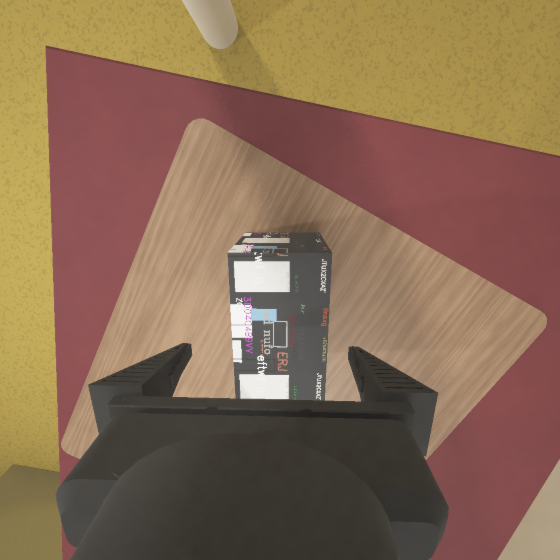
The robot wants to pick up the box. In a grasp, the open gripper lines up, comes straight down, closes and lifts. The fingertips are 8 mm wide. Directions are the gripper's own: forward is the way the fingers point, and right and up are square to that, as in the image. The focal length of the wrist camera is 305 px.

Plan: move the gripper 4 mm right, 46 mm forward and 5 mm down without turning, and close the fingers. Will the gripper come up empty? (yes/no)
no

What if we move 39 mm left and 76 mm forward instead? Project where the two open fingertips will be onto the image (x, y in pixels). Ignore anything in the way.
(172, 298) and (280, 300)

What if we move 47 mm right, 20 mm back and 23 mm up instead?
(275, 329) and (463, 332)

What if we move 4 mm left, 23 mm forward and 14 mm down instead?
(198, 349) and (333, 352)

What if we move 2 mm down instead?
(192, 352) and (347, 355)

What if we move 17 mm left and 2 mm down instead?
(161, 352) and (316, 355)

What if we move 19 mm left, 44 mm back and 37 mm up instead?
(98, 322) and (324, 326)

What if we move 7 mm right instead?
(204, 349) and (360, 352)

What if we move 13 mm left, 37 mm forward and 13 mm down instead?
(192, 337) and (318, 339)
